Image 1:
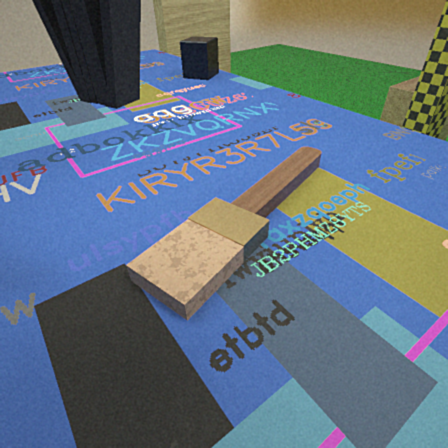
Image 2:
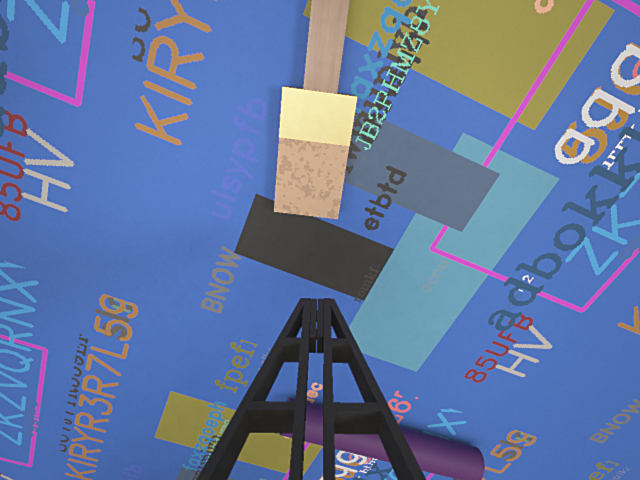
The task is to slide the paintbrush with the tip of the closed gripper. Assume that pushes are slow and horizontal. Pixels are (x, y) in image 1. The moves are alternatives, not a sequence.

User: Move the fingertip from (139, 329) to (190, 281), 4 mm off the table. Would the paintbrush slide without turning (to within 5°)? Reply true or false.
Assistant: true

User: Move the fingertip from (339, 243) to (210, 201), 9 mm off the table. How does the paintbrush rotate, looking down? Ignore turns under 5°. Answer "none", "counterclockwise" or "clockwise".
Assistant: counterclockwise

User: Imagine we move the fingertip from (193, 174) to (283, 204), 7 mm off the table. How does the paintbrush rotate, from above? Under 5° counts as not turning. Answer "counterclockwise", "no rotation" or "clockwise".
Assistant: clockwise

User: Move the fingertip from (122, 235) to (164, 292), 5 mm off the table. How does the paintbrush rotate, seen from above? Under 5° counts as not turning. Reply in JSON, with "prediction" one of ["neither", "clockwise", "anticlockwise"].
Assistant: {"prediction": "anticlockwise"}

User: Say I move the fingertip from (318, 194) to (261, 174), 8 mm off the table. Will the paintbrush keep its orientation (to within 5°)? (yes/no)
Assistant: no

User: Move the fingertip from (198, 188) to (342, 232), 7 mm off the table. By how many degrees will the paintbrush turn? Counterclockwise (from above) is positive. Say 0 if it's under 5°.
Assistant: -46

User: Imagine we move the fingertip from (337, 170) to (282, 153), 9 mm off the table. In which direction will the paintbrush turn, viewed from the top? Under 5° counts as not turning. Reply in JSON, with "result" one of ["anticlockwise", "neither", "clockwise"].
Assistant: {"result": "anticlockwise"}

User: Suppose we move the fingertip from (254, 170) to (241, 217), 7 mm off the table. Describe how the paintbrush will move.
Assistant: It slides, and turns clockwise by about 10° (seen from above).

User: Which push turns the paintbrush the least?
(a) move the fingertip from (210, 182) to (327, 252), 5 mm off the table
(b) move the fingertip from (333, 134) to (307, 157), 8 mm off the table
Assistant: (b)

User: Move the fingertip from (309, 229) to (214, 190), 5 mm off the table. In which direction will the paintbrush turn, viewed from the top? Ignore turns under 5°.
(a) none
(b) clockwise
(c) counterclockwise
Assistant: c

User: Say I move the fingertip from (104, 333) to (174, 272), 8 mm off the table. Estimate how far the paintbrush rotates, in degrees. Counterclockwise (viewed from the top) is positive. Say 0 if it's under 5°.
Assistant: 0

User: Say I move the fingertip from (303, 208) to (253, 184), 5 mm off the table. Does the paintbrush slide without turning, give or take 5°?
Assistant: No.
